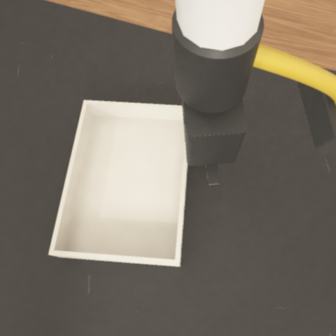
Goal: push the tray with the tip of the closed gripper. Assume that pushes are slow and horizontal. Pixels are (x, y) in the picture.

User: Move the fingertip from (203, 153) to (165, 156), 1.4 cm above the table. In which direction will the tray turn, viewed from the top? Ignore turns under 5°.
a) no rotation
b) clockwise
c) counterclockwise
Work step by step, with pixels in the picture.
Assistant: In the picture, it goes mostly left.
The center of mass is at (129, 179).
The push's line passes above the center of mass.
Pushing left, above the center of mass, turns it counterclockwise.
Answer: c
